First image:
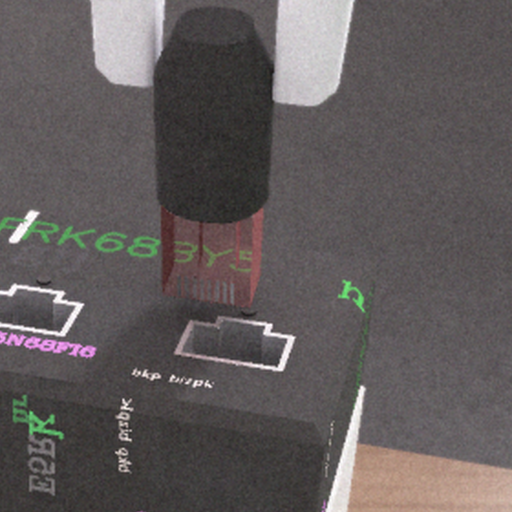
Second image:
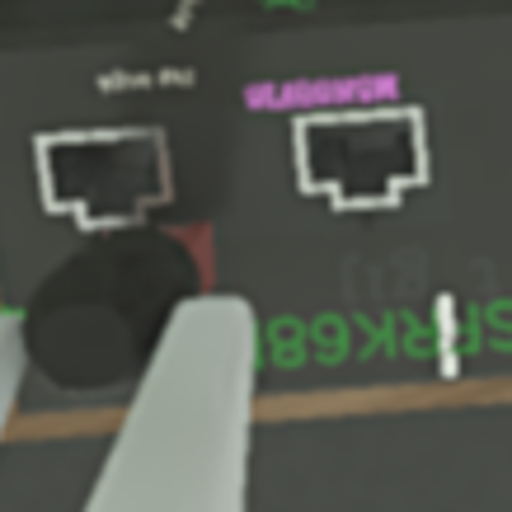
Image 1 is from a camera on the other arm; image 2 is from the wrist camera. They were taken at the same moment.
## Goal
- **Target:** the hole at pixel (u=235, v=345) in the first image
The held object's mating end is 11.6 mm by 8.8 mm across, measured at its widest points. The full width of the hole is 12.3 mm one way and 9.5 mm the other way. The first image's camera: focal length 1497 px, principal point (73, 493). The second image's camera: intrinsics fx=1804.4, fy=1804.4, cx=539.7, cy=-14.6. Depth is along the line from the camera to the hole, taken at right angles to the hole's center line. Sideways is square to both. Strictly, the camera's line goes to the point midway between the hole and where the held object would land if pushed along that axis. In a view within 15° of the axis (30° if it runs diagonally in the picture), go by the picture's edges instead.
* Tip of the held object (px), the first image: (211, 286)
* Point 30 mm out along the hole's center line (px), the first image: (253, 120)
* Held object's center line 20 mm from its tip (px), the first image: (213, 160)
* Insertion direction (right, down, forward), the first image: [0.00, 0.80, 0.60]
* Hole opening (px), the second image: (104, 169)
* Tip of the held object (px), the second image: (160, 255)
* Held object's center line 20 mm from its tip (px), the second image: (124, 299)
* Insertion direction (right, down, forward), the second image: [-0.04, -0.27, 0.96]
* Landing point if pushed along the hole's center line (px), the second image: (164, 246)
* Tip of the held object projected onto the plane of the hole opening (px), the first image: (210, 303)

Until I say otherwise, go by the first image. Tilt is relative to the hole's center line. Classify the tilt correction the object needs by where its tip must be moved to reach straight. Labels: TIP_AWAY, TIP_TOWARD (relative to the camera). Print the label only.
TIP_TOWARD

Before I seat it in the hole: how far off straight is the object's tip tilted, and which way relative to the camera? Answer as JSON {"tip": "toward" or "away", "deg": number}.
{"tip": "away", "deg": 12}

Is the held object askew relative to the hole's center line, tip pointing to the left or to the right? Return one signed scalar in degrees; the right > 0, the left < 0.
+2

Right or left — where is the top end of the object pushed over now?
It is pushed over to the left.

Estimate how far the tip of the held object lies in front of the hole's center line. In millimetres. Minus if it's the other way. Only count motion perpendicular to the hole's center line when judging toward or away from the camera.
-10.4

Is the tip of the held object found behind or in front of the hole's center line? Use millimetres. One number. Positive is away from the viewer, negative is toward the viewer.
+10.4

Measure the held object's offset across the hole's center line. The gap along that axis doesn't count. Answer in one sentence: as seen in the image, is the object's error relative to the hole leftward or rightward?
Its error is leftward.

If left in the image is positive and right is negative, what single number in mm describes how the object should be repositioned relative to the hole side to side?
-3.6 mm
